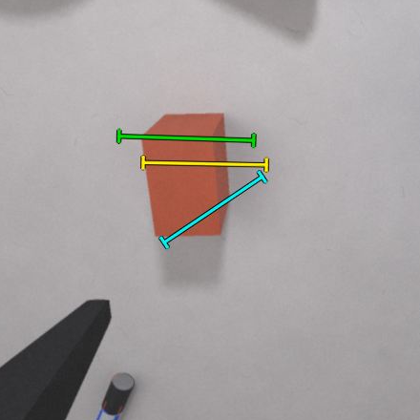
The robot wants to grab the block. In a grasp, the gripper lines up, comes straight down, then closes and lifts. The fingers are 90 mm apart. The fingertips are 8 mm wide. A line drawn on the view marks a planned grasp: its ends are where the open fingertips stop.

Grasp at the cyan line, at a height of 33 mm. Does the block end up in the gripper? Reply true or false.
false
